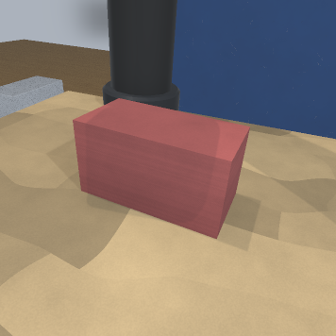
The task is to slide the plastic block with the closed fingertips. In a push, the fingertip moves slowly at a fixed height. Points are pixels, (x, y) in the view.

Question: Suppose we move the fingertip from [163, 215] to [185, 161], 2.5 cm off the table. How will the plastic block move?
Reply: It slides, and turns counterclockwise by about 30° (seen from above).
